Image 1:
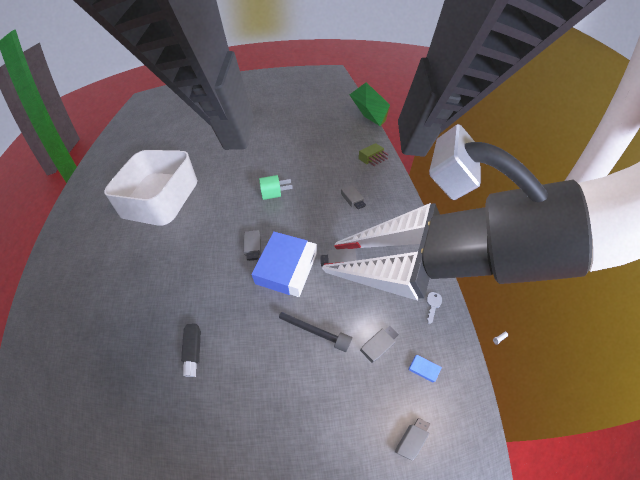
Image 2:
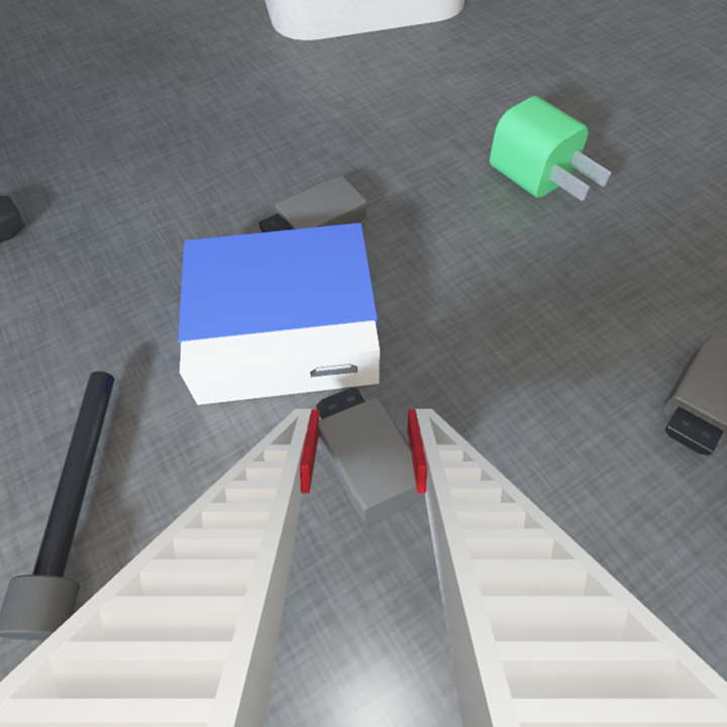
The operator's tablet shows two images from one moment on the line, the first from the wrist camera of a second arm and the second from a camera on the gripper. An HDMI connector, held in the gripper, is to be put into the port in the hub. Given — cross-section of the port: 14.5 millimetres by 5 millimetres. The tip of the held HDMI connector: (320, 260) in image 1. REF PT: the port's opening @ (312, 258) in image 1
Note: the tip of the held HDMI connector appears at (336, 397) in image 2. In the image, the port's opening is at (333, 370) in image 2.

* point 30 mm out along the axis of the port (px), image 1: (337, 265)
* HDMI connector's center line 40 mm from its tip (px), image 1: (356, 257)
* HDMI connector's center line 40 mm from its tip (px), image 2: (396, 503)
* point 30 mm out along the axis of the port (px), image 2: (343, 457)
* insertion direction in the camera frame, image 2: [-0.12, -0.84, 0.53]
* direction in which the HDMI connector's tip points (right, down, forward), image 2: [-0.43, -0.67, 0.61]
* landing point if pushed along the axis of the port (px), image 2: (333, 370)
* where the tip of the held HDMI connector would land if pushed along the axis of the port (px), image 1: (312, 258)
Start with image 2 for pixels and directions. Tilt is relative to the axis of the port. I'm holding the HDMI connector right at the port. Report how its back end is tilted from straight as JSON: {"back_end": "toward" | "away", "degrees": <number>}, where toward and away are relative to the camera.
{"back_end": "toward", "degrees": 9.4}
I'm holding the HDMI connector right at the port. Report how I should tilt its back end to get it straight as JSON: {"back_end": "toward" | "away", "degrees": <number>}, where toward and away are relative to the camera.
{"back_end": "away", "degrees": 9.4}
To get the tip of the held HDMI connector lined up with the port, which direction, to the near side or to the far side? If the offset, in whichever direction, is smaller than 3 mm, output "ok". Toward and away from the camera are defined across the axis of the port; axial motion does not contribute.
ok
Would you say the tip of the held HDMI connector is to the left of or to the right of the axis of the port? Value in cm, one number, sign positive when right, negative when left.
0.0
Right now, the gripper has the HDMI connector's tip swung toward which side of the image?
Left
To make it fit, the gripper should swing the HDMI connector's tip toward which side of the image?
Right
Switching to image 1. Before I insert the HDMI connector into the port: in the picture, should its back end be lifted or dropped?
Dropped
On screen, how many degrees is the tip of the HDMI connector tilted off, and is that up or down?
20.6°, down
